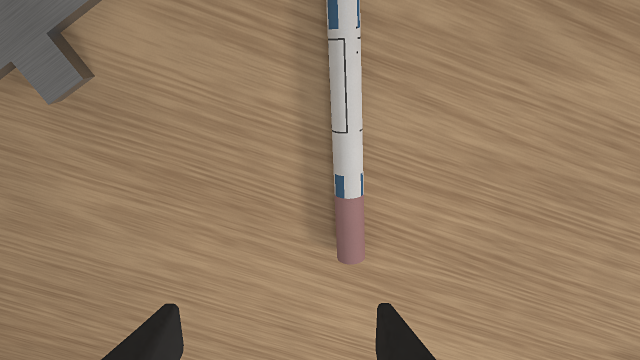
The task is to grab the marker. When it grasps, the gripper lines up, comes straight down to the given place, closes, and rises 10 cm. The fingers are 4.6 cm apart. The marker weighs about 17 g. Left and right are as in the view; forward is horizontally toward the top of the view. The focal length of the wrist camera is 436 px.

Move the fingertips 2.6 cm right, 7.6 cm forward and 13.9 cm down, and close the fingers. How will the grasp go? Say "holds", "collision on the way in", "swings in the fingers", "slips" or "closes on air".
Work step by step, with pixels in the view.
Open fingertips: (306, 4) and (402, 4)
Their height above the table: 0.7 cm
Way in: clear.
The fingers overlap it by 0.9 cm from their tips.
Width at the pads: 1.5 cm
Once gripped, the pads press on it head-on.
Weight: about 17 g
Center of mass: (347, 140), 6.7 cm horizontally from the middle of where it's gripped
The pads can hold that.
Answer: holds
